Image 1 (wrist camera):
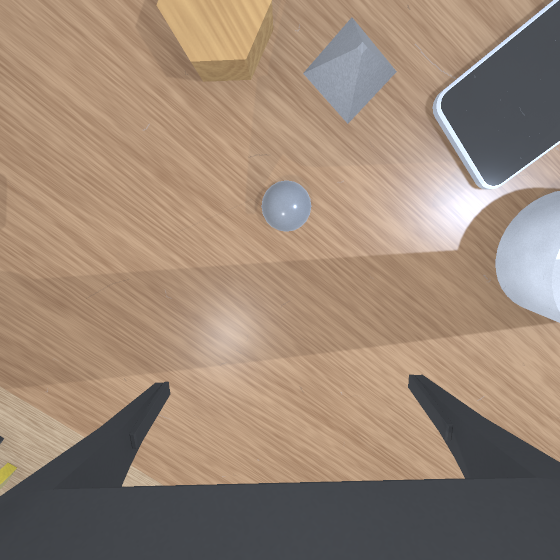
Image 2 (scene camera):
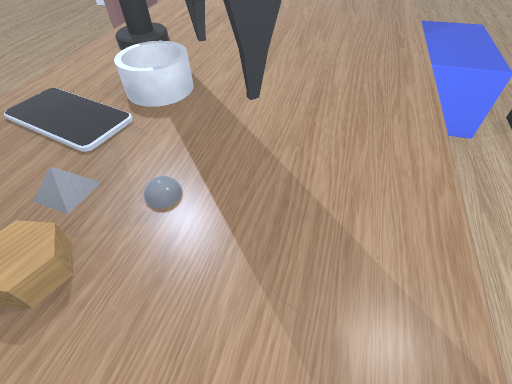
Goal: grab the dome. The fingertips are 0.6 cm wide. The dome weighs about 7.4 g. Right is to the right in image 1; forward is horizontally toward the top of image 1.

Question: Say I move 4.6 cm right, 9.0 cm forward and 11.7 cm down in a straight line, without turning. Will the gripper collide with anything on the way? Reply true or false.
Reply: true
